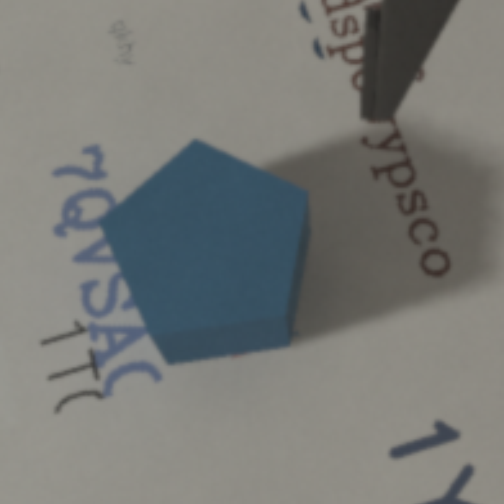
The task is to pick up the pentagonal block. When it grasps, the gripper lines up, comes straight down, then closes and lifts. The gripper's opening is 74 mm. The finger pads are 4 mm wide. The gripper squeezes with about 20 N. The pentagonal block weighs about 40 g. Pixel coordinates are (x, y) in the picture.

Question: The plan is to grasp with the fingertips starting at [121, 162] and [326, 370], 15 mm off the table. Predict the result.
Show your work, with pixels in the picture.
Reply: Way in: clear.
The fingers overlap it by 13 mm from their tips.
Width at the pads: 46 mm
Once gripped, the pads press on it head-on.
Weight: about 40 g
Center of mass: [213, 258], 3 mm horizontally from the middle of where it's gripped
The pads can hold that.
Answer: It's held firmly, and lifts cleanly.
